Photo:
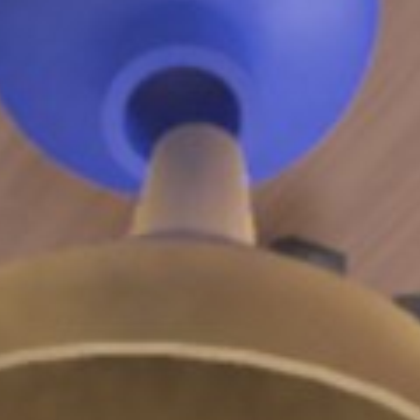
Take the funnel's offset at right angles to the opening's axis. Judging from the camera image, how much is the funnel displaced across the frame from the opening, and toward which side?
1.5 mm toward the right
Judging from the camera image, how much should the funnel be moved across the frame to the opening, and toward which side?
1.5 mm toward the left
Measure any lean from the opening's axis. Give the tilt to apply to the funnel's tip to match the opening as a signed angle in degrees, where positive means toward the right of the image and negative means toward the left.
-4°
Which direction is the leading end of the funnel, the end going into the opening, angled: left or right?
right
